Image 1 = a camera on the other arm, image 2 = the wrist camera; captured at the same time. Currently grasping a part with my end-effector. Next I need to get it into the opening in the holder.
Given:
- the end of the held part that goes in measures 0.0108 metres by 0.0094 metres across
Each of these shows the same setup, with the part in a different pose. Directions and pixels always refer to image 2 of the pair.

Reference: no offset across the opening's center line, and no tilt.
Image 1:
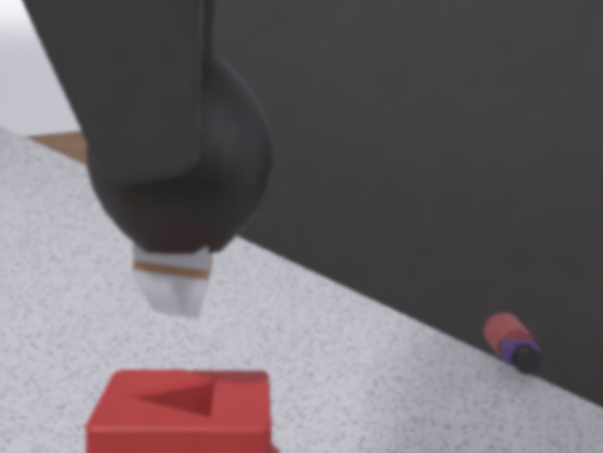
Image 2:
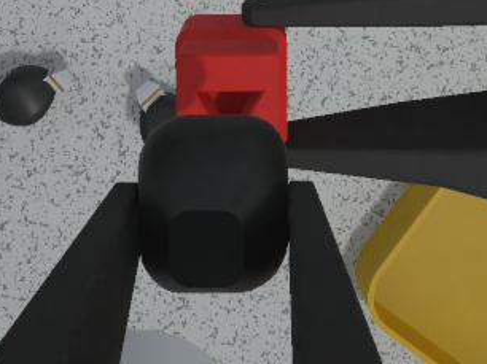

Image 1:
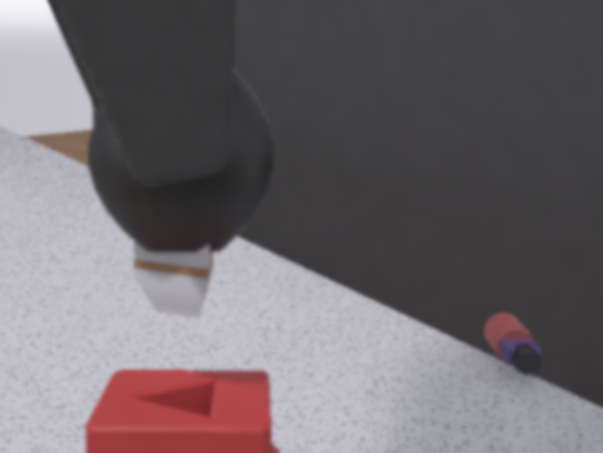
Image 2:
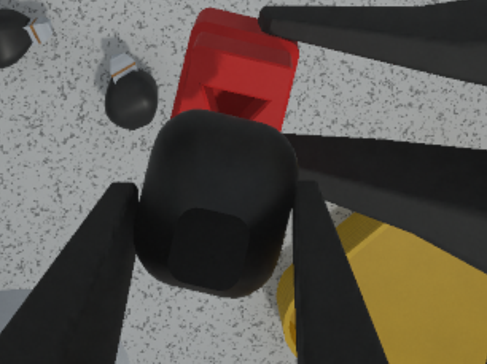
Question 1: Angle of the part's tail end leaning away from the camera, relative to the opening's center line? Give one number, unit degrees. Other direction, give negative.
0
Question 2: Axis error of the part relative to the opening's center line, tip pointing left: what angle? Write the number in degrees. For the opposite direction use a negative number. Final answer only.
0
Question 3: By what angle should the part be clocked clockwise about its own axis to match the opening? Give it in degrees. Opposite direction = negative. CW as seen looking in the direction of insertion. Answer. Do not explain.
0
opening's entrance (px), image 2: (230, 112)
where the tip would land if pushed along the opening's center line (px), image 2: (229, 111)
